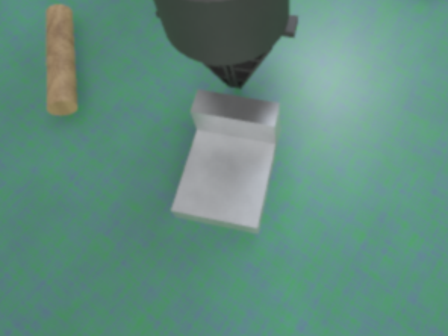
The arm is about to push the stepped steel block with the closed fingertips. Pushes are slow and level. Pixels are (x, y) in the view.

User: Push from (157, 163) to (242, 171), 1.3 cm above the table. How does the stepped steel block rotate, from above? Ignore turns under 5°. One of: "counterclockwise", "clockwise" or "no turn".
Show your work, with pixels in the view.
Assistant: In the view, it goes mostly right.
The center of mass is at (232, 152).
The push's line passes below the center of mass.
Pushing right, below the center of mass, turns it counterclockwise.
Answer: counterclockwise
